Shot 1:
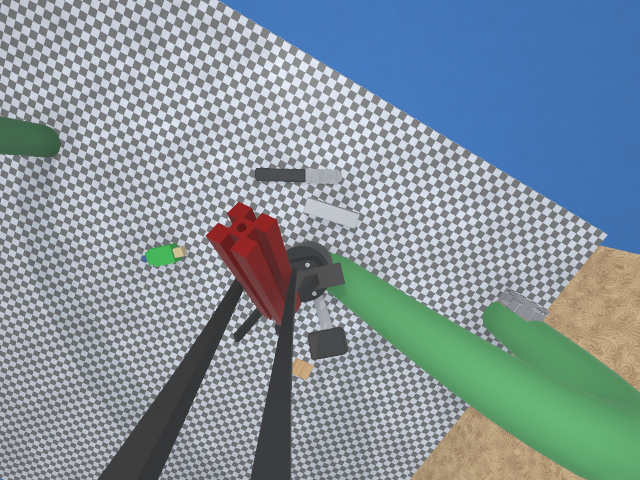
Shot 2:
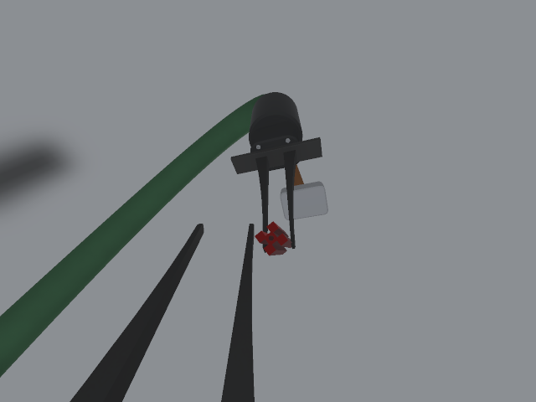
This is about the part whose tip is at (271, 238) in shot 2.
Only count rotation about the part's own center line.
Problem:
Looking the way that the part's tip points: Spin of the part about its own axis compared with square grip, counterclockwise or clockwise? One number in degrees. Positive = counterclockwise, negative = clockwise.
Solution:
-30
